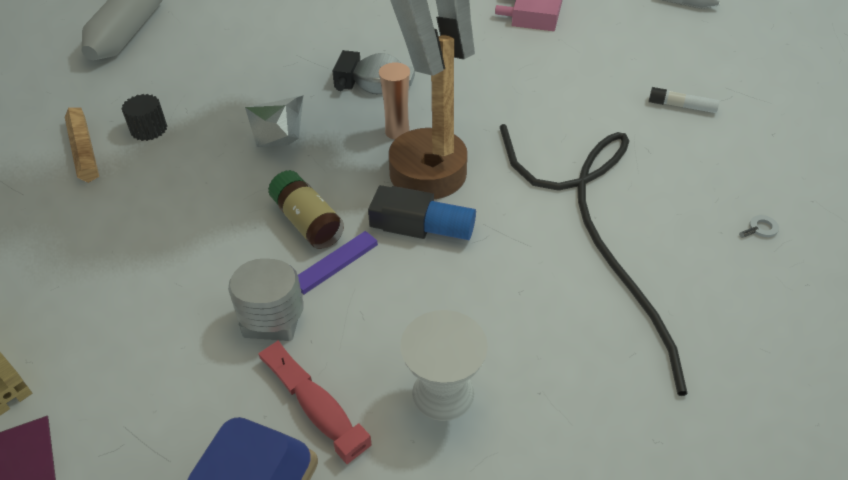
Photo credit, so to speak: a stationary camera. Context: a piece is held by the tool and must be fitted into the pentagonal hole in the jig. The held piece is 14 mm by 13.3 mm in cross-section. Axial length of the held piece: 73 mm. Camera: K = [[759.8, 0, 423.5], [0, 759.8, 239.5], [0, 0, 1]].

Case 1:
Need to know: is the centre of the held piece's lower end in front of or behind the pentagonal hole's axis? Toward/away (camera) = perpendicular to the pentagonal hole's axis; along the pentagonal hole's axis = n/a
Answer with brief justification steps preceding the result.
Tip at (443, 152), pentagonal hole at (431, 159)
Gap along the axis ≈ 11.1 mm
Pushed straight in, it lands at (442, 165)
Its miss has a component of 6.6 px toward the viewer
Scale that way ≈ 1.01 px/mm
Offset = 6.6 / 1.01 = 6.5 mm
Final answer: In front
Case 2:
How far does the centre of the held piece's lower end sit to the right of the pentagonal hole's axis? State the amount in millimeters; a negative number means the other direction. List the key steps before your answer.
Tip at (443, 152), pentagonal hole at (431, 159)
Gap along the axis ≈ 11.1 mm
Pushed straight in, it lands at (442, 165)
Its miss has a component of 10.9 px to the right
Scale that way ≈ 1.52 px/mm
Offset = 10.9 / 1.52 = 7.2 mm
Final answer: 7.2
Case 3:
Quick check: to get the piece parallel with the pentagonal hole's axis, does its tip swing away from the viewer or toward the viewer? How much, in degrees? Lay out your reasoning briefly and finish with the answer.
If it were straight, the piece would be seen about 49° from end-on
It's seen about 70° from end-on
Its upper end leans 70 - 49 = 21° away from the viewer, so its tip points toward the viewer
Final answer: Away, 21°
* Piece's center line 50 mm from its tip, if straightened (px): (443, 88)
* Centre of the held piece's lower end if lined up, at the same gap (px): (431, 146)
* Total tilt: 21°
